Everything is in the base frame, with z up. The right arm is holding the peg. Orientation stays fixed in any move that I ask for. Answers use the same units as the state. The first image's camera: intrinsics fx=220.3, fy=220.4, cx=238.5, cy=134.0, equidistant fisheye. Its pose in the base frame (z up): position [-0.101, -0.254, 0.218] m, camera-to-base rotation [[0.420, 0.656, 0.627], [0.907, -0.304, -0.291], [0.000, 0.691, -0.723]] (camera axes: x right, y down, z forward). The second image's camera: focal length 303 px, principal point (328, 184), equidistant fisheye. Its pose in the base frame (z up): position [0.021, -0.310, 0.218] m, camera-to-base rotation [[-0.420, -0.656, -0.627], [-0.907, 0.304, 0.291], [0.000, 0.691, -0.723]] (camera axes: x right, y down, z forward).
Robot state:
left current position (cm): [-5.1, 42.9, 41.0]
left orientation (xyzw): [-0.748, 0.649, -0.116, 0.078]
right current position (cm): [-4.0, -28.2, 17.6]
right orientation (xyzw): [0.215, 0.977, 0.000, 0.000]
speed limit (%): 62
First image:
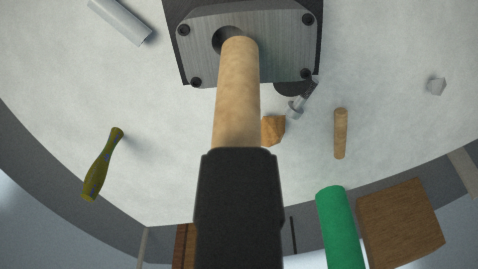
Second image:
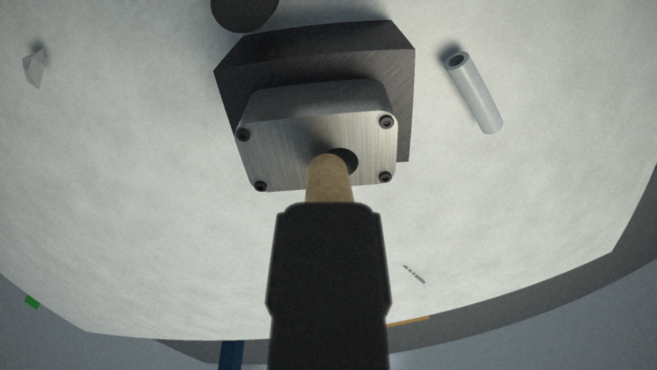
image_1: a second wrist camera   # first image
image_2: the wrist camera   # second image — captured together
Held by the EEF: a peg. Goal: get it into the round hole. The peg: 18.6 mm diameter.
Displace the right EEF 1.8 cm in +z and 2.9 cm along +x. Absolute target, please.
[-1.1, -28.2, 19.4]
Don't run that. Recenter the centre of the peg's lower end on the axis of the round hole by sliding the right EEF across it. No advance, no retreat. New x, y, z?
[-4.3, -28.7, 17.6]
